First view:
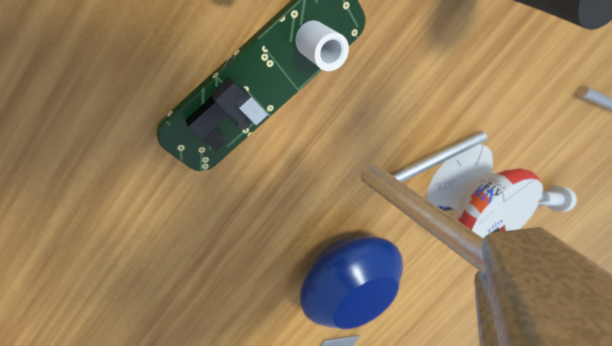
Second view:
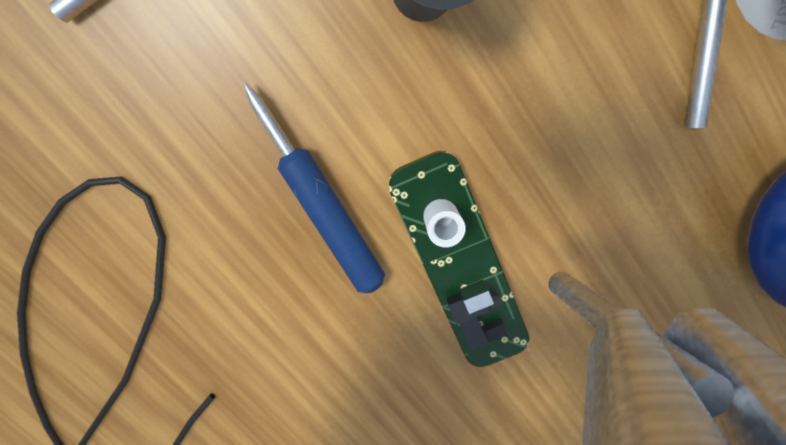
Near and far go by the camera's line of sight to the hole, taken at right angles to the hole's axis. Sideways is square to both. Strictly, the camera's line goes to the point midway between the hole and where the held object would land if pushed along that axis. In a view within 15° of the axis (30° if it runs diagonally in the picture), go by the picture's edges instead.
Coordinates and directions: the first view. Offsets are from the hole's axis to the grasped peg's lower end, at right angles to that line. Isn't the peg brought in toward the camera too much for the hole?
No

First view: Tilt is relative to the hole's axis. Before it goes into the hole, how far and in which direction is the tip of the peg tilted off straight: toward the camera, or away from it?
5° toward the camera

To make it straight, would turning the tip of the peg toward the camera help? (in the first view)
No

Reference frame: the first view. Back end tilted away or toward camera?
away

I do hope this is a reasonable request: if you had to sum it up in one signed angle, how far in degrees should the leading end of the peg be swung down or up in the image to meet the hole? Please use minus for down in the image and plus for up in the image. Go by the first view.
+7°

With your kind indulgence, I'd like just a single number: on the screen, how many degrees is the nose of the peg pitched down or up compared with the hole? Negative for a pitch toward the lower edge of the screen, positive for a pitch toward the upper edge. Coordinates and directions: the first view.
-7°

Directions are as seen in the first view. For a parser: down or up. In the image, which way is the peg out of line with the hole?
down
